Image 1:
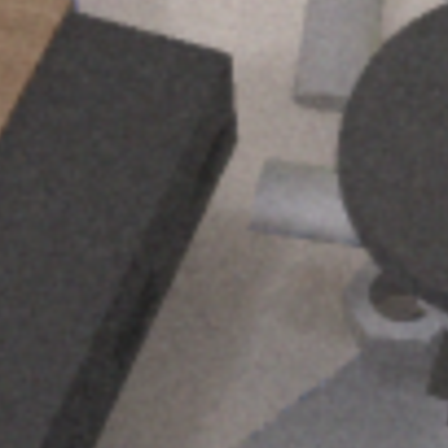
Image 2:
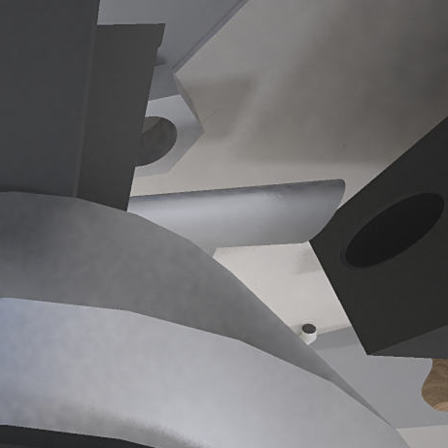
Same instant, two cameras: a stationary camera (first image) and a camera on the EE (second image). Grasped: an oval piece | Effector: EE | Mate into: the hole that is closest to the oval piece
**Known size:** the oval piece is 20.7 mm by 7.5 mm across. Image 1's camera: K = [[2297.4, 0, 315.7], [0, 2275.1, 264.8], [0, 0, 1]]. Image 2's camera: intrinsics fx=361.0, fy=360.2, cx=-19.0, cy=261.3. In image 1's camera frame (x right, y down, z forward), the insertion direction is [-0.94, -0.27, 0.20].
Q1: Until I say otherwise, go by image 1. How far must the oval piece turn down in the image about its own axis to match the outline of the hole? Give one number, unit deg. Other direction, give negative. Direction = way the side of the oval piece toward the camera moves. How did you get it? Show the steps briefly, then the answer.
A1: Across its tip, its midline runs from (249, 229) to (266, 159)
Matched to the hole, that would run from (249, 227) to (266, 161)
So it's rolled about 3° down in the image
Answer: -3
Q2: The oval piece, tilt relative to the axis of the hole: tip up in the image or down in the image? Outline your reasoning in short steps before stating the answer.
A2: Tip at (258, 194)
10 mm back along its center line: (299, 200)
If it were straight, that would be at (297, 205)
The difference has a component of 5.3 px up in the image
At about 4.17 px/mm, that's 5.3 / 4.17 = 1.3 mm
Its rear end leans asin(1.3 / 10) = 7° that way, so its tip points down in the image
Answer: Down
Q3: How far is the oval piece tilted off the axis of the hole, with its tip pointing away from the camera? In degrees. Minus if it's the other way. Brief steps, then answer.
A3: If it were straight, the oval piece would be seen about 77° from end-on
It's seen about 81° from end-on
Its rear end leans 81 - 77 = 4° away from the camera, so its tip points towards the camera
Answer: -4
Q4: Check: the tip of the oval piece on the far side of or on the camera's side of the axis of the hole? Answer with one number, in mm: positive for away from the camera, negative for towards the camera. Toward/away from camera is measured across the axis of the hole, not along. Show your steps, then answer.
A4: Image 1: tip at (258, 194), hole at (209, 167)
Image 2: tip at (317, 213), hole at (385, 233)
Let g be the gap along the axis, d the offset away from image 1's camera, and s the offset downward in image 1
s ≈ 3.0 mm
In image 1 it looks 13.0 mm out along the axis: 0.97 g + 0.26 d = 13.0
In image 2 it looks 11.0 mm out along the axis: 0.73 g + 0.65 d - 0.22 s = 11.0
Solving: g = 12.3 mm, d = 4.1 mm
Answer: 4.1
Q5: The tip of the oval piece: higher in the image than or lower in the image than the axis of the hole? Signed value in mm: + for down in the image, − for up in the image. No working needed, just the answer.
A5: 3.0
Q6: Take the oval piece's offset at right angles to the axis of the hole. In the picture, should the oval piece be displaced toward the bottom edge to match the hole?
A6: No
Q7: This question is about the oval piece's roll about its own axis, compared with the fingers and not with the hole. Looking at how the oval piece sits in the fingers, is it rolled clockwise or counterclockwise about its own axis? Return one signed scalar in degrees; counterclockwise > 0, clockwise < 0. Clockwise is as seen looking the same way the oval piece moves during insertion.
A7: -26
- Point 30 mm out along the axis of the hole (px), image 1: (327, 200)
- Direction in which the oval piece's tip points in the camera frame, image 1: [-0.98, -0.15, 0.12]
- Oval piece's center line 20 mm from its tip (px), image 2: (223, 220)
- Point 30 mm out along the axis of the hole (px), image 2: (245, 229)
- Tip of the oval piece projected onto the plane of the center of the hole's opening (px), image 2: (374, 214)
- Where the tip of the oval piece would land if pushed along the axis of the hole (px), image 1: (209, 180)
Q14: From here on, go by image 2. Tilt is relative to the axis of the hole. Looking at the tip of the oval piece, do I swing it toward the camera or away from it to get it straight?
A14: Away
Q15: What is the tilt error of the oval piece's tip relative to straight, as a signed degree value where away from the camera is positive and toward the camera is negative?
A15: -7°
